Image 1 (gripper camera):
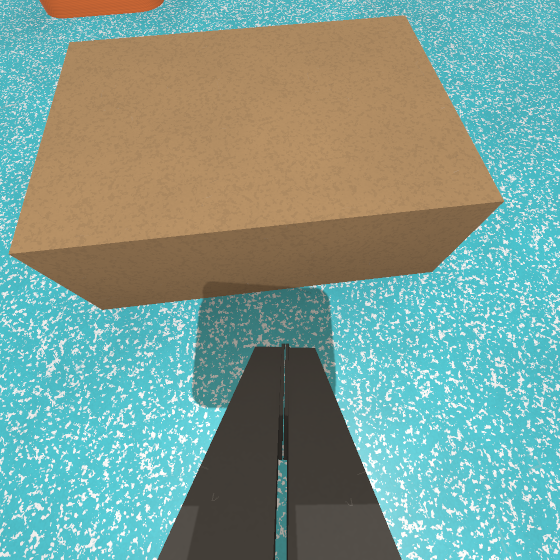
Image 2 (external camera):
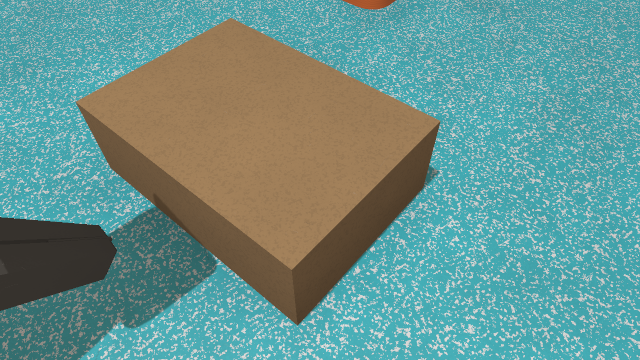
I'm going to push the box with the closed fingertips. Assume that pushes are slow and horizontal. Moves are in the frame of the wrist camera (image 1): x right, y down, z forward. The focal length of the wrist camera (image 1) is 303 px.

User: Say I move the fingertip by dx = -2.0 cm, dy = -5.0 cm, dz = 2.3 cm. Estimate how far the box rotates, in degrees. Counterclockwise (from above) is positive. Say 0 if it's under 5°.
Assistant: -9
